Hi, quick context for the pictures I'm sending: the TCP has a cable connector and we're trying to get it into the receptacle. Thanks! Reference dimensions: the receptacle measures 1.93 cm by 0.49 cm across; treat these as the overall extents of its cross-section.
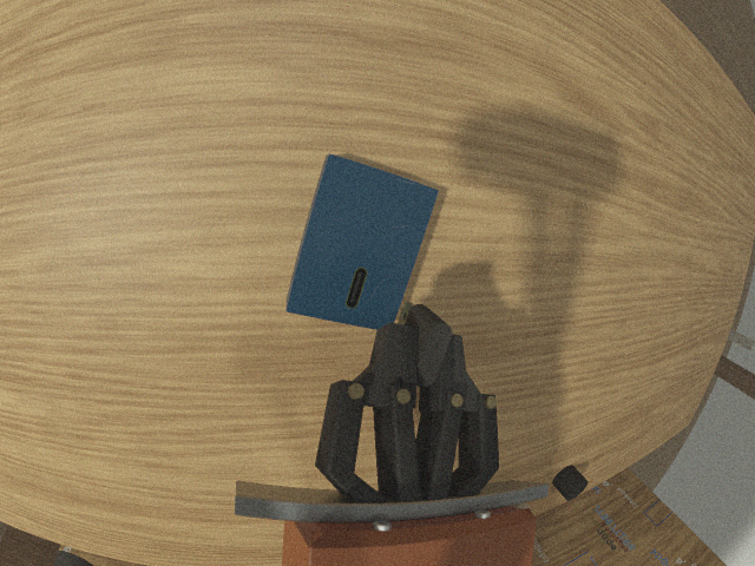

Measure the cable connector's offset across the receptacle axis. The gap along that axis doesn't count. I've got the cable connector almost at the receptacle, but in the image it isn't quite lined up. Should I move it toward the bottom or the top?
top
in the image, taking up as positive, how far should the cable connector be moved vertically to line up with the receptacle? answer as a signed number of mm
+6.7 mm
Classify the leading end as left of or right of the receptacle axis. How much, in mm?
13.5 mm right
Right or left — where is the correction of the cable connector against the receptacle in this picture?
Left
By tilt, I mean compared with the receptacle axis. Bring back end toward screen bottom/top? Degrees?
Toward screen bottom, 3°
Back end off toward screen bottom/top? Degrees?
Toward screen top, 3°
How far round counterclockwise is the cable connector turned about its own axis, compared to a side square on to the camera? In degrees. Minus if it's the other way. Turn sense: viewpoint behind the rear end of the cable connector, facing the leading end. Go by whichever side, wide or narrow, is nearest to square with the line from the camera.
33
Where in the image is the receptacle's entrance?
(356, 288)
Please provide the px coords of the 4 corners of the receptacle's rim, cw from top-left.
(357, 267), (367, 270), (355, 308), (345, 306)
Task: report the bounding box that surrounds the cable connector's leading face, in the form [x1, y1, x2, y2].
[390, 300, 414, 344]
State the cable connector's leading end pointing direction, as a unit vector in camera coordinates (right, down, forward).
[-0.25, -0.25, 0.93]
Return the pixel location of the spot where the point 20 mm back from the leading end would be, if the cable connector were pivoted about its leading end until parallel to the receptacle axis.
(420, 345)
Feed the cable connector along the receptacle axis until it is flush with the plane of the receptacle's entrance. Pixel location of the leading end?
(384, 299)
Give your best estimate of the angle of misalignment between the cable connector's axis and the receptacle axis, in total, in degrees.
3
